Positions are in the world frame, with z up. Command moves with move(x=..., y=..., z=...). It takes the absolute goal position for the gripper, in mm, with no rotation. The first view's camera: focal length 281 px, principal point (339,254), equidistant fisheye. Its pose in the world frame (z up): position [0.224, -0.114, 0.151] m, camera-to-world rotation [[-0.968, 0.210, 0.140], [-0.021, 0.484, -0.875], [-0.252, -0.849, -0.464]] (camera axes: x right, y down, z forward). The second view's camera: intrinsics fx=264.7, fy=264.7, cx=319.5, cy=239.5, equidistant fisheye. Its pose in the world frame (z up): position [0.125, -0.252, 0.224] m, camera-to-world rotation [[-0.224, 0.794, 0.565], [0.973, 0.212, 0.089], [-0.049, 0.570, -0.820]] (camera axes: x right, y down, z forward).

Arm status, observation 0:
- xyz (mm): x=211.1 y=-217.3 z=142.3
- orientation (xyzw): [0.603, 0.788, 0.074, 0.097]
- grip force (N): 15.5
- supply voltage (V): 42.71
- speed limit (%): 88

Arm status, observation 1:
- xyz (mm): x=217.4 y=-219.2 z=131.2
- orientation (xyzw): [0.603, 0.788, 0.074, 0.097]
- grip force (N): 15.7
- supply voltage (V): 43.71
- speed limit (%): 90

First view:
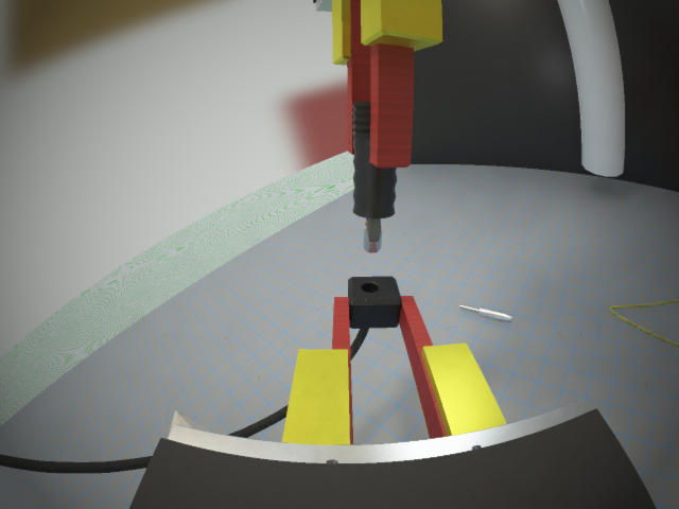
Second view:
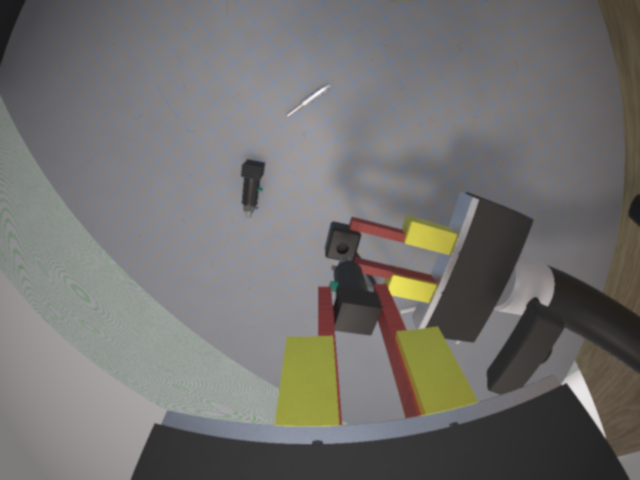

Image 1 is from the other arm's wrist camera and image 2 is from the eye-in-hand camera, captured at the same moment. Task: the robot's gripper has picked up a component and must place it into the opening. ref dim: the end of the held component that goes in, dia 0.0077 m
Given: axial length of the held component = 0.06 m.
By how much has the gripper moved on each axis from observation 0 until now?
x=6.3 y=-1.9 z=-11.1

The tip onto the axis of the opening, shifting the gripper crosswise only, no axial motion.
move(x=217.4, y=-219.2, z=131.2)
